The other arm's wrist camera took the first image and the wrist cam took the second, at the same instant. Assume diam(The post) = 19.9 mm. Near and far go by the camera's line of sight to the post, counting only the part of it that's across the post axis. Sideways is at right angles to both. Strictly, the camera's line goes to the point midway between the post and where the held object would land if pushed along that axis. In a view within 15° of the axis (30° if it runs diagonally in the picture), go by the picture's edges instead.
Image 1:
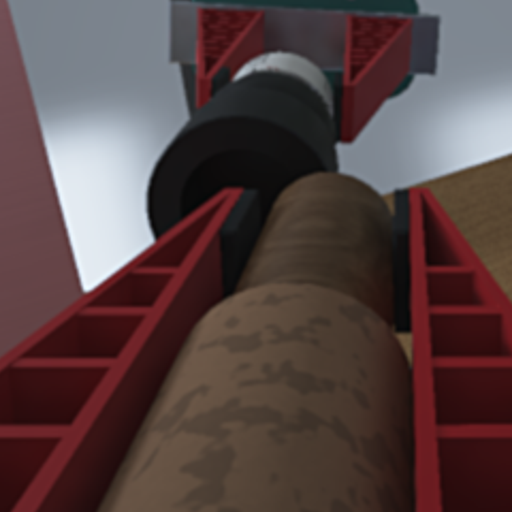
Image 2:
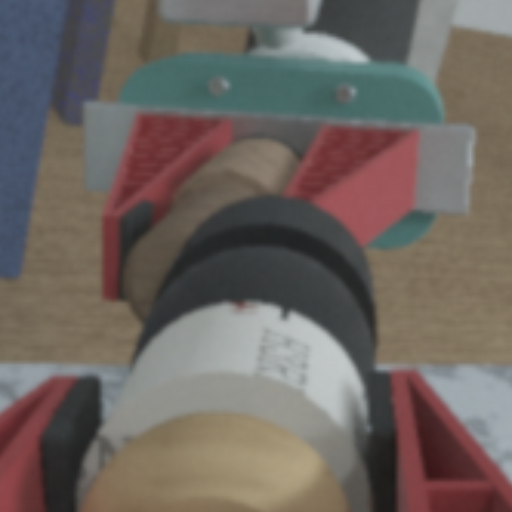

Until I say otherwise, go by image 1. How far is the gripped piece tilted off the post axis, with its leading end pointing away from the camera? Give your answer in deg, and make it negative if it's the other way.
-1
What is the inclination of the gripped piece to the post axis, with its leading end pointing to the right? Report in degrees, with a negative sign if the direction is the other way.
+3
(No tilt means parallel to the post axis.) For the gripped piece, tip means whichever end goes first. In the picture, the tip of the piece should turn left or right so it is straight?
left
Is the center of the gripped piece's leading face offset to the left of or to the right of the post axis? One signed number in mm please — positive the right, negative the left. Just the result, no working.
-15
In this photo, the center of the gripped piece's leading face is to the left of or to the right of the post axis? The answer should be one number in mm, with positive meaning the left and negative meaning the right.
+15
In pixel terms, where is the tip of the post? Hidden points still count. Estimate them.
(332,228)
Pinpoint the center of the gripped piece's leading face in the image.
(241,207)
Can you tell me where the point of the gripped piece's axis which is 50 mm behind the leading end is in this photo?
(271,131)
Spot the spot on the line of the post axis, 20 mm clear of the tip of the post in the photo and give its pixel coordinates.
(342,187)
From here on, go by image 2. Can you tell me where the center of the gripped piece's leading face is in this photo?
(273,293)
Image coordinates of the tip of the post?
(181,287)
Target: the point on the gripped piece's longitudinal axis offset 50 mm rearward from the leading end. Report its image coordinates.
(247,407)
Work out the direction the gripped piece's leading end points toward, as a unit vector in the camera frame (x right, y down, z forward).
[-0.02, -0.25, 0.97]
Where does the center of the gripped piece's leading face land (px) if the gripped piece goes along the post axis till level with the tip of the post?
(277,284)
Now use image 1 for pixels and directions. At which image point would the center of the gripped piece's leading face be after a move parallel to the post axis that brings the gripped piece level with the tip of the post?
(234,220)
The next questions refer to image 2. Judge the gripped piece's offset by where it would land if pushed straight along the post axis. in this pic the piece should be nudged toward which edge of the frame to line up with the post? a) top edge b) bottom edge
b
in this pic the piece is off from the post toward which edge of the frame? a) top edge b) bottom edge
a
